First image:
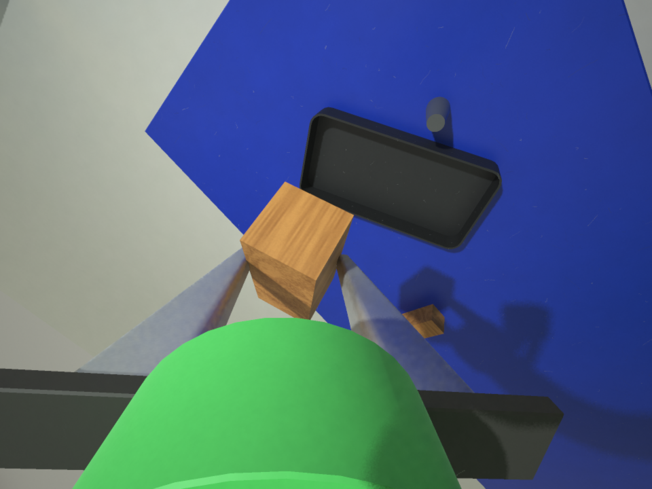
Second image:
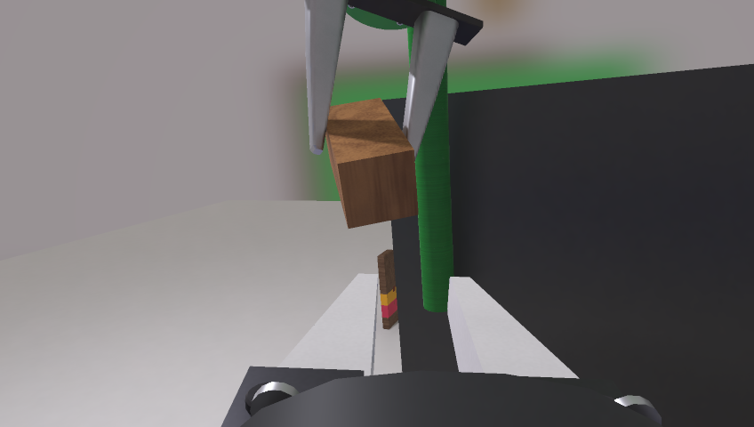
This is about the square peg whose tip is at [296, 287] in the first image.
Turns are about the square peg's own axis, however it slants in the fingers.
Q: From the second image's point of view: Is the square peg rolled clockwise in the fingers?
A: no

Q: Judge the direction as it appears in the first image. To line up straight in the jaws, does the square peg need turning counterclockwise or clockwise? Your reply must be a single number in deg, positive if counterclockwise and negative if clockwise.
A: 25

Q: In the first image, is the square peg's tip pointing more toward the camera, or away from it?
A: away
